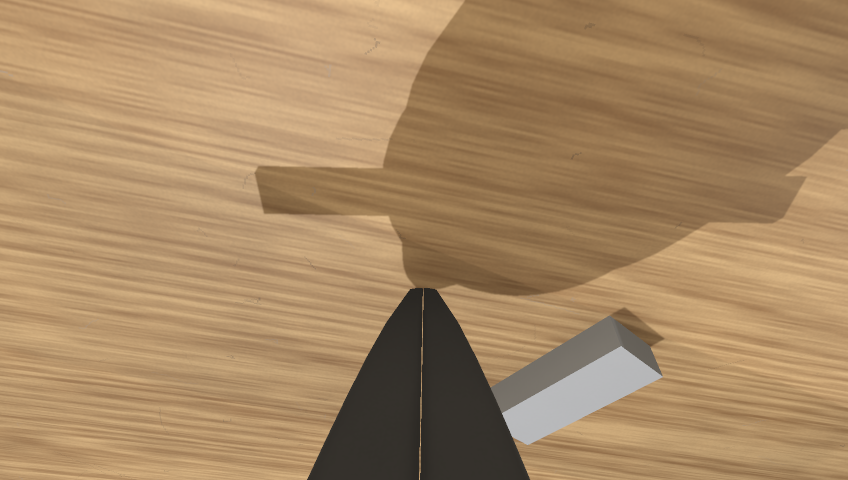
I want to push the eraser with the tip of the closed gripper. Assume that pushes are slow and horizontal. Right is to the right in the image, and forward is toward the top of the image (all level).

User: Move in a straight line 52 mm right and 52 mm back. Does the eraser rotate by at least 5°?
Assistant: Yes.

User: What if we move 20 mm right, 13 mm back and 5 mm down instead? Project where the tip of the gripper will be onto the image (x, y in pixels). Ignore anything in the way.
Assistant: (493, 317)
